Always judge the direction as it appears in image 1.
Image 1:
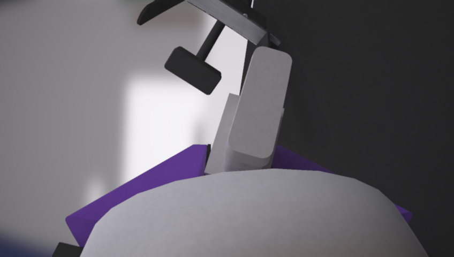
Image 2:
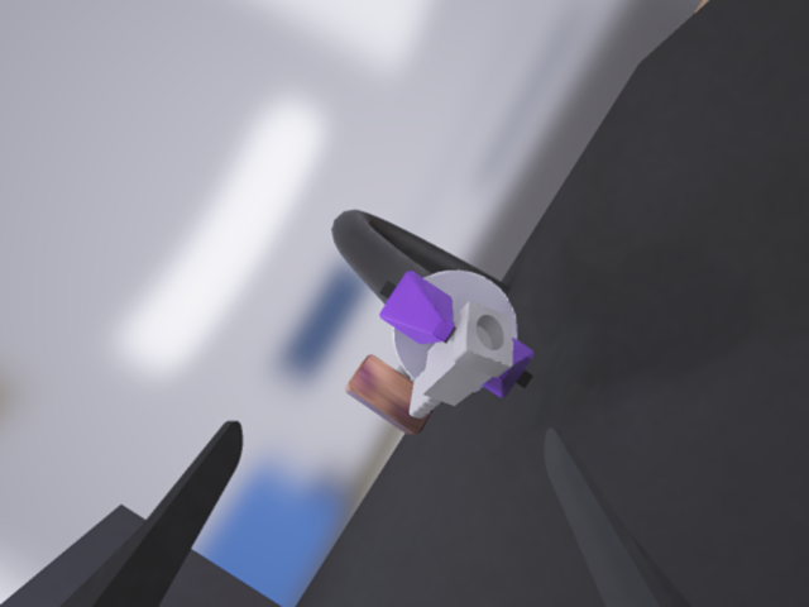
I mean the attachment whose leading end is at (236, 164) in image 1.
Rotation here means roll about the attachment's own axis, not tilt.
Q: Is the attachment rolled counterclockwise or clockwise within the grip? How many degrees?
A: 15.8° clockwise

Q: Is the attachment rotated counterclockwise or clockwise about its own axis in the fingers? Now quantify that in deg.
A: 15.8° clockwise
